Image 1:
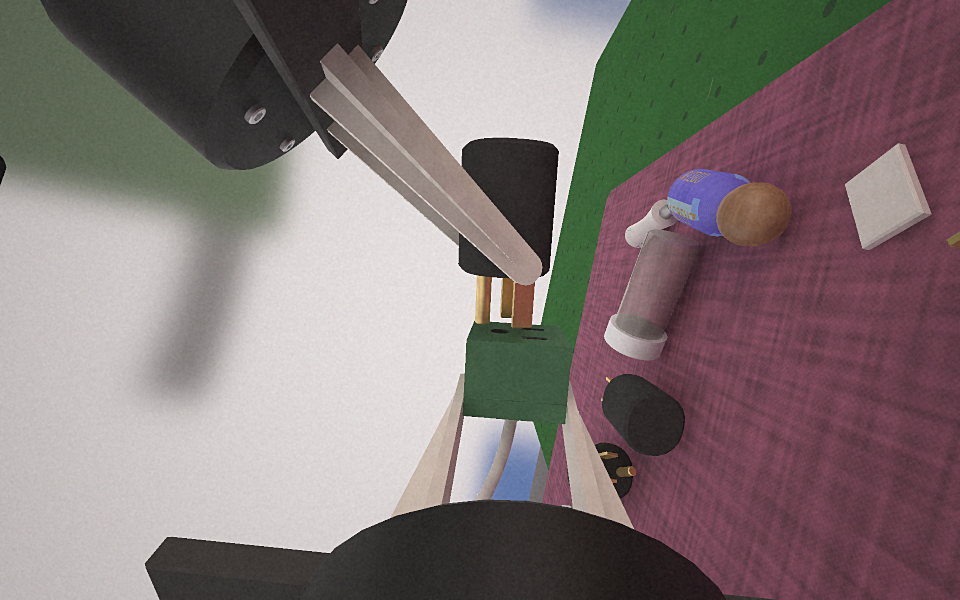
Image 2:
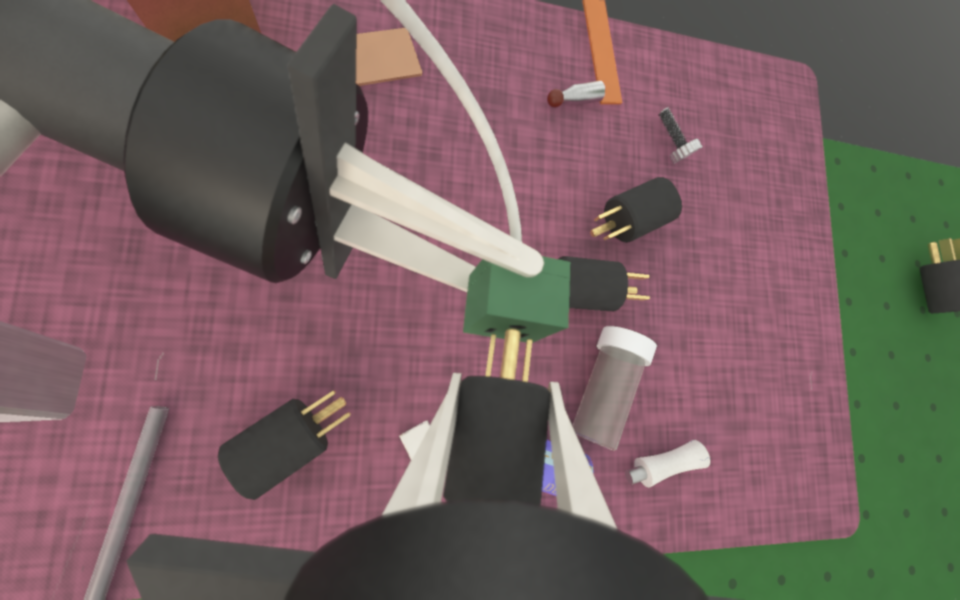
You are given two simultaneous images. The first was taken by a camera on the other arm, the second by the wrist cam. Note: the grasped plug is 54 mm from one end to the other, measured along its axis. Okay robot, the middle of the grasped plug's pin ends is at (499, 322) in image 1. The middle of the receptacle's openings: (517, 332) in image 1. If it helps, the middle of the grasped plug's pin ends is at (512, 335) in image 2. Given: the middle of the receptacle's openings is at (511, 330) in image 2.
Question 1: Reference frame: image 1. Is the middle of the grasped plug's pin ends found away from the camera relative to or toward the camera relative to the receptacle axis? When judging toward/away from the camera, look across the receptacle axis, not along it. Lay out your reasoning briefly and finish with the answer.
Image 1: leading end at (499, 322), receptacle at (517, 332)
Image 2: leading end at (512, 335), receptacle at (511, 330)
Let g be the gap along the axis, d the offset away from image 1's camera, and s the offset to the right in image 1
s ≈ -6.0 mm
In image 1 it looks 2.6 mm out along the axis: 0.97 g + 0.22 d + 0.01 s = 2.6
In image 2 it looks 0.3 mm across the axis (right is positive): 0.94 d - 0.35 s = 0.3
Solving: g = 3.2 mm, d = -1.9 mm
=> toward
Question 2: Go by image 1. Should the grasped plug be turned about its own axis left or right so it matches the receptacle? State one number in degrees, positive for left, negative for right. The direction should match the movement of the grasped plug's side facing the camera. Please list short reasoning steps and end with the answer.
Across its leading end, its midline runs from (475, 323) to (523, 322)
Matched to the receptacle, that would run from (474, 321) to (525, 324)
So it's rolled about 18° right
=> 18
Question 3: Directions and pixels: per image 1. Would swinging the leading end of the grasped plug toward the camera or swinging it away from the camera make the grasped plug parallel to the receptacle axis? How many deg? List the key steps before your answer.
If it were straight, the grasped plug would be seen about 78° from end-on
It's seen about 75° from end-on
Its back end leans 78 - 75 = 3° toward the camera, so its leading end points away from the camera
=> toward, 3 degrees
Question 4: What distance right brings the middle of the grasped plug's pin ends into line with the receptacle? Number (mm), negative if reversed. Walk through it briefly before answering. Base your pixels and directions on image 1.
Leading end at (499, 322), receptacle at (517, 332)
Gap along the axis ≈ 3.2 mm
Pushed straight in, it lands at (499, 332)
Its miss has a component of 18.6 px left
Scale that way ≈ 3.08 px/mm
Offset = 18.6 / 3.08 = 6.0 mm
=> 6.0
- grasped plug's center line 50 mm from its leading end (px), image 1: (508, 160)
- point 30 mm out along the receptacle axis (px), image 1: (524, 240)
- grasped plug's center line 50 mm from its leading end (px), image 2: (492, 493)
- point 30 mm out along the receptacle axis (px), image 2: (505, 416)
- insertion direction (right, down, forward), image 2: [0.09, -0.95, 0.30]
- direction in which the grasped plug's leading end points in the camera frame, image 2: [0.15, -0.94, 0.32]
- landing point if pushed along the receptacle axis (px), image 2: (512, 326)
